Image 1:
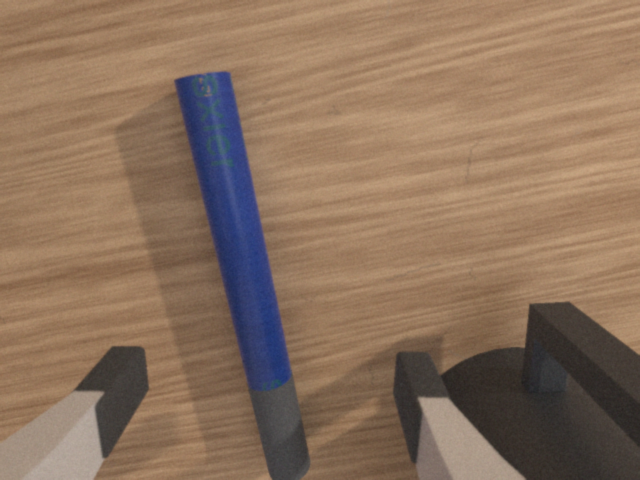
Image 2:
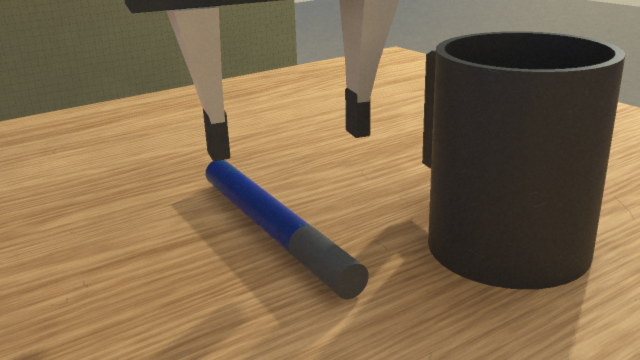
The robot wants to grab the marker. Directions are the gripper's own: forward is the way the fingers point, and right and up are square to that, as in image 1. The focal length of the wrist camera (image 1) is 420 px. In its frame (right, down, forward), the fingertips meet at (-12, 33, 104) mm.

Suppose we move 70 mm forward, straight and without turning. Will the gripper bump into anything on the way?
Yes

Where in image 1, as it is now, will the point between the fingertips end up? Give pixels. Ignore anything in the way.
(289, 269)

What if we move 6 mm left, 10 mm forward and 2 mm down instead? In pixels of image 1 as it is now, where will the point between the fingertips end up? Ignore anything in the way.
(252, 356)

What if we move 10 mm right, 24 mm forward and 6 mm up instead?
(312, 307)

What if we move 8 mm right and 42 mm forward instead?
(308, 300)
